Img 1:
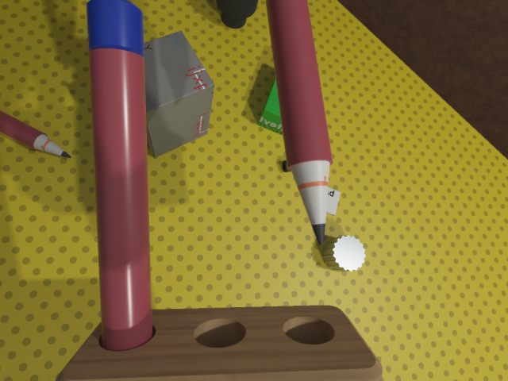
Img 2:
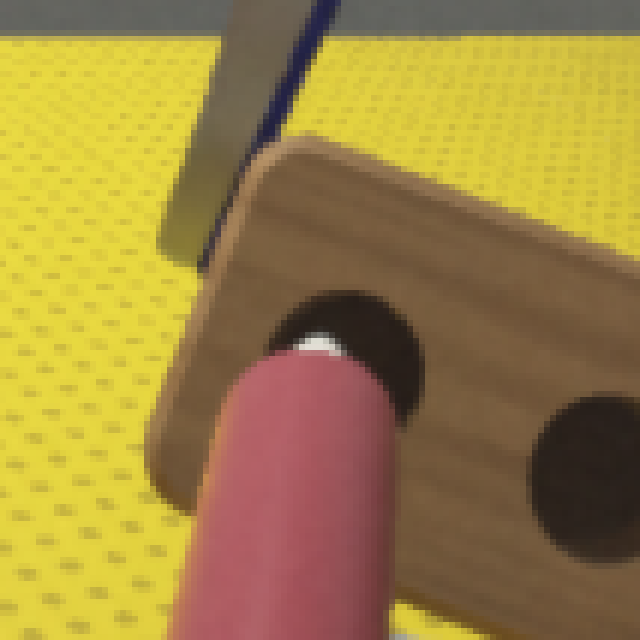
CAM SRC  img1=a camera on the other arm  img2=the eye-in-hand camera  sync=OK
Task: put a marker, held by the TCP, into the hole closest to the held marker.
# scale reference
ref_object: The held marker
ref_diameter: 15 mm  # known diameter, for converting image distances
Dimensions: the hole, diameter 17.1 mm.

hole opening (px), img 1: (308, 329)
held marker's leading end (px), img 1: (321, 244)
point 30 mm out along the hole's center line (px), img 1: (311, 241)
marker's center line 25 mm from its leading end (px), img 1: (310, 168)
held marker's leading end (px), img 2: (321, 339)
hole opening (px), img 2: (344, 374)
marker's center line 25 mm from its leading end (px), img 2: (308, 435)
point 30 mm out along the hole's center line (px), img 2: (338, 378)
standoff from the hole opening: 29.8 mm
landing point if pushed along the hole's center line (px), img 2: (329, 340)
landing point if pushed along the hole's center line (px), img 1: (318, 333)
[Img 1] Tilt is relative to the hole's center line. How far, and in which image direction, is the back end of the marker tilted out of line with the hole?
10° to the left
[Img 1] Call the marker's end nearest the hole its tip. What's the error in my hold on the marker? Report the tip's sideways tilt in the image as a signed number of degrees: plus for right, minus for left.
10°
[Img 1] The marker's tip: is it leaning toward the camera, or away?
toward
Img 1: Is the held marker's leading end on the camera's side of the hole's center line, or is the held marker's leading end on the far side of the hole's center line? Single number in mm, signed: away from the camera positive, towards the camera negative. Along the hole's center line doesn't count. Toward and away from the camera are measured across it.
-1.8
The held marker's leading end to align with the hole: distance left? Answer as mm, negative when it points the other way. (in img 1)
3.3
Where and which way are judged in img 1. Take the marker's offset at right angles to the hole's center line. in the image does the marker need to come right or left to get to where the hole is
left
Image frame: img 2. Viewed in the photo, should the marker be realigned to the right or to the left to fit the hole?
Right
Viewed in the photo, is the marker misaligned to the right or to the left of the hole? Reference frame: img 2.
Left
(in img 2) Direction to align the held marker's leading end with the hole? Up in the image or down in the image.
down
